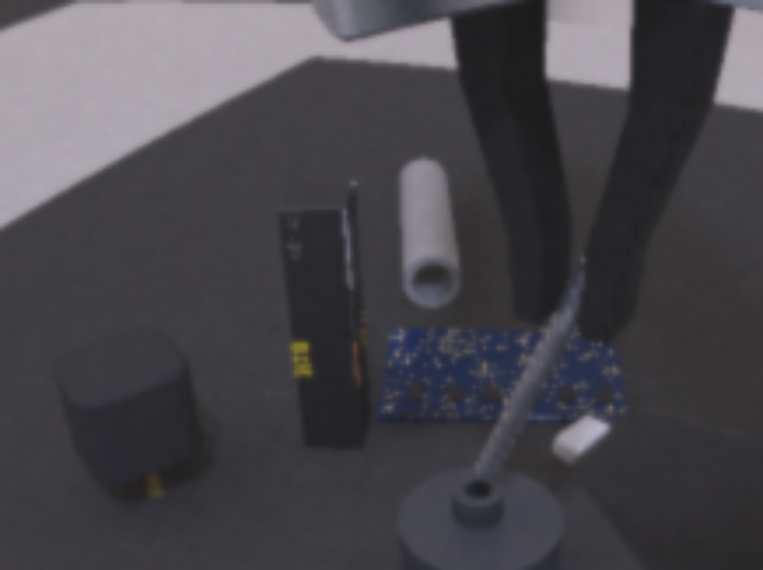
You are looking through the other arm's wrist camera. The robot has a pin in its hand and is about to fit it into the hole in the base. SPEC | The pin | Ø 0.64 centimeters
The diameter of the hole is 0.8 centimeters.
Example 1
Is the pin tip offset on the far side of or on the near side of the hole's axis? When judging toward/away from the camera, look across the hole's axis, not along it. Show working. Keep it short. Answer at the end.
Tip at (484, 472), hole at (478, 489)
Gap along the axis ≈ 8.8 mm
Pushed straight in, it lands at (484, 497)
Its miss has a component of 7.9 px to the near side
Scale that way ≈ 2.31 px/mm
Offset = 7.9 / 2.31 = 3.4 mm
So: near side

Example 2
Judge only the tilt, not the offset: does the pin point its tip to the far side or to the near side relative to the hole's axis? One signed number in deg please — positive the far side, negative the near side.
+8

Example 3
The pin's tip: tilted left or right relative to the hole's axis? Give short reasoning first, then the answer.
Tip at (484, 472)
50 mm back along its center line: (556, 336)
If it were straight, that would be at (485, 309)
The difference has a component of 70.8 px right
At about 4.18 px/mm, that's 70.8 / 4.18 = 16.9 mm
Its back end leans asin(16.9 / 50) = 20° that way, so its tip points left
So: left

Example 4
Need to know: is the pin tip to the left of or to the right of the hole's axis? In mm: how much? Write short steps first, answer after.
Tip at (484, 472), hole at (478, 489)
Gap along the axis ≈ 8.8 mm
Pushed straight in, it lands at (484, 497)
Its miss has a component of 6.3 px right
Scale that way ≈ 3.63 px/mm
Offset = 6.3 / 3.63 = 1.7 mm
So: 1.7 mm right
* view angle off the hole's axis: 51 degrees
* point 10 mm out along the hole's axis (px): (478, 461)
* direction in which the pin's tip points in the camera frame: [-0.32, 0.68, 0.66]
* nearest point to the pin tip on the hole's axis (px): (478, 464)
